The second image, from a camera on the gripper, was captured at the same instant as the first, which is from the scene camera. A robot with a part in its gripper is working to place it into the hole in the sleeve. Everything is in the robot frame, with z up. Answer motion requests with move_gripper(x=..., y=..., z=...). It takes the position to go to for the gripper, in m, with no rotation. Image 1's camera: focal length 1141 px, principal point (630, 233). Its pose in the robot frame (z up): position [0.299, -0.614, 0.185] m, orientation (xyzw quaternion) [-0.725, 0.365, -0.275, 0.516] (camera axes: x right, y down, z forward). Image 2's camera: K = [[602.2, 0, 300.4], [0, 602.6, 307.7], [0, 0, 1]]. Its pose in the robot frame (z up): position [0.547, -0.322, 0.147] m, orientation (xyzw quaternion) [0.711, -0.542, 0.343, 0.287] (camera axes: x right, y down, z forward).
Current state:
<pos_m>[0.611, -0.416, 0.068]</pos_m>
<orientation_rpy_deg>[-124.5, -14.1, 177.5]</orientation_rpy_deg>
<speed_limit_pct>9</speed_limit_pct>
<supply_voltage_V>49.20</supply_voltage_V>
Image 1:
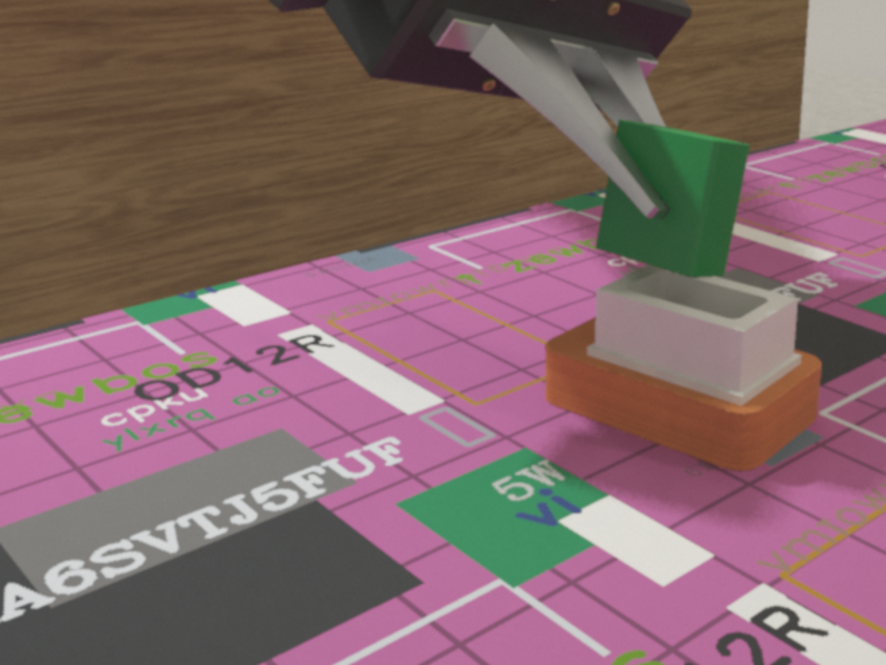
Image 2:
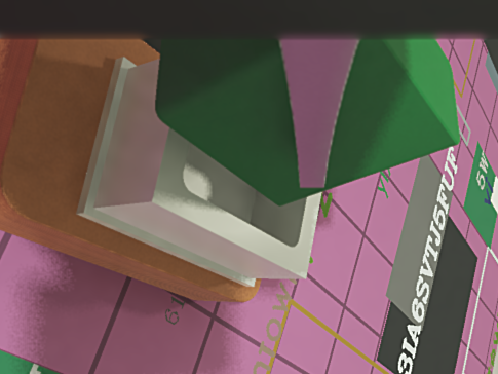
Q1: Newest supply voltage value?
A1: 49.20 V
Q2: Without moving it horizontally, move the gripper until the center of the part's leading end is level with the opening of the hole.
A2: move_gripper(x=0.611, y=-0.416, z=0.062)
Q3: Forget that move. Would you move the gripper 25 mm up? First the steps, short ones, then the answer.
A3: Now at [0.611, -0.416, 0.068]
Move by [0.000, 0.000, 0.025]
x: 0.611 + 0.000 = 0.611
y: -0.416 + 0.000 = -0.416
z: 0.068 + 0.025 = 0.093
Answer: move_gripper(x=0.611, y=-0.416, z=0.093)
